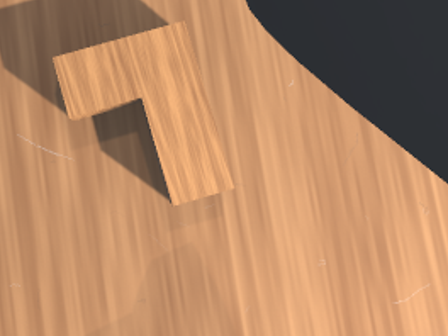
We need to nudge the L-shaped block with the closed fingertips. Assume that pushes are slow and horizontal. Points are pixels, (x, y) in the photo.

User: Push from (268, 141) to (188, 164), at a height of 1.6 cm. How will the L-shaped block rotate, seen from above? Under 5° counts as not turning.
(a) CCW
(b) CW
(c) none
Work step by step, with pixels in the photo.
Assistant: In the photo, it goes mostly left.
The center of mass is at (152, 103).
The push's line passes below the center of mass.
Pushing left, below the center of mass, turns it clockwise.
Answer: b
